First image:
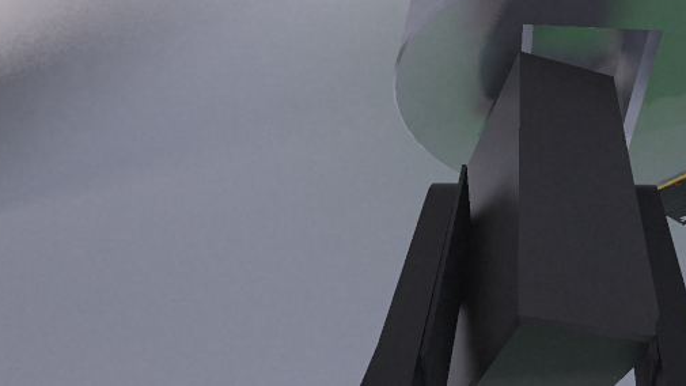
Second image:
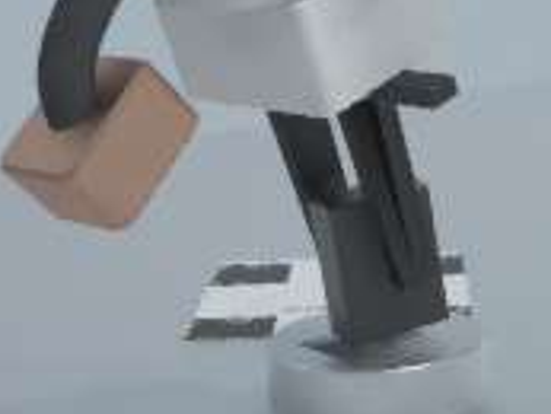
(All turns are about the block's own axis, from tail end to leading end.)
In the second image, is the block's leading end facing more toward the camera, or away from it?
Away
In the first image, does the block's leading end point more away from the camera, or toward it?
Away
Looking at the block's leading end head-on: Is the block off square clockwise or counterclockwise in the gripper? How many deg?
Counterclockwise, 21 degrees
